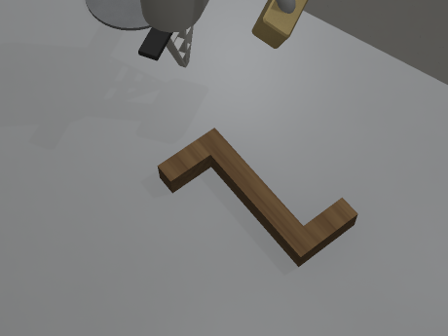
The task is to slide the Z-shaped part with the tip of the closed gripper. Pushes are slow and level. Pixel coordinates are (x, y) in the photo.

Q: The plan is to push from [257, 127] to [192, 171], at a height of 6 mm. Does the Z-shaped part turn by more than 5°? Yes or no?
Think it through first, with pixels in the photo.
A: In the photo, it goes mostly left.
The center of mass is at [255, 195].
The push's line passes above the center of mass.
Pushing left, above the center of mass, turns it counterclockwise.
Answer: Yes
